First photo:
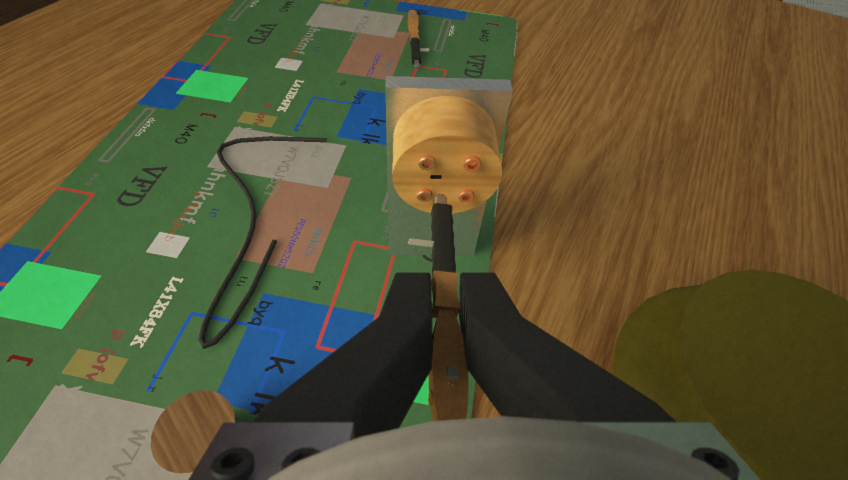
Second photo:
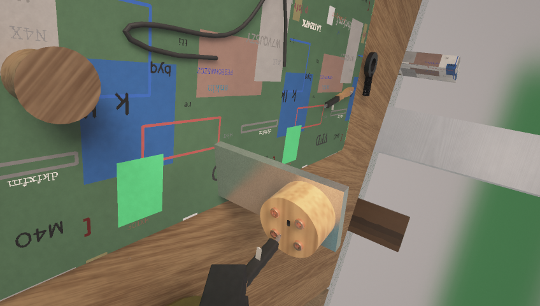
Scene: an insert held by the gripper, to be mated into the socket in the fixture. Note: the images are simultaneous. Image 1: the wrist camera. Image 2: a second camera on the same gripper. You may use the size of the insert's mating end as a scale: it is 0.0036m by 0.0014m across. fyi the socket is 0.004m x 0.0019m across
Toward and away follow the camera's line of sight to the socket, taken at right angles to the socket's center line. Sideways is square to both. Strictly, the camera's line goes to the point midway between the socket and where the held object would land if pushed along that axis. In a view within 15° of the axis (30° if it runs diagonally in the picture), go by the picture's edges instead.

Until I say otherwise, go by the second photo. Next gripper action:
Swing the insert's tail end 4° up in the image and 4° away from the camera, pivoting on its tip. Twist it 7° counterclockwise, as seen from its tail end. Move the insert 2 mm up in the image. Then guide it straight in.
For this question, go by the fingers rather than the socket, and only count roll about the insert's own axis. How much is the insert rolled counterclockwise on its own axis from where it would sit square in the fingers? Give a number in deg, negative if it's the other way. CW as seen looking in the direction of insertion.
-10
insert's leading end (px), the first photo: (441, 194)
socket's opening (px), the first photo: (436, 177)
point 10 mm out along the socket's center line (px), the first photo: (437, 199)
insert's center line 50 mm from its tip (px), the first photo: (446, 331)
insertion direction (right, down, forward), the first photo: [-0.02, -0.80, 0.60]
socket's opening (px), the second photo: (288, 223)
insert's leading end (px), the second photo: (280, 235)
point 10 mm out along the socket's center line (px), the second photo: (277, 233)
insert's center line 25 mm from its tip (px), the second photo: (252, 268)
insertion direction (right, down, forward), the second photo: [0.59, -0.37, 0.72]
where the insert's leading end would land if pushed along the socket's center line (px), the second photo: (290, 225)
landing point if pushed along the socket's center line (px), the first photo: (439, 174)
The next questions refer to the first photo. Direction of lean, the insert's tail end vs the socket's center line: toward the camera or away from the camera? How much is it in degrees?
toward, 6°
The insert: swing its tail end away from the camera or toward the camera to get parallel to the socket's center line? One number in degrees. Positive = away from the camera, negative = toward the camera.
+6
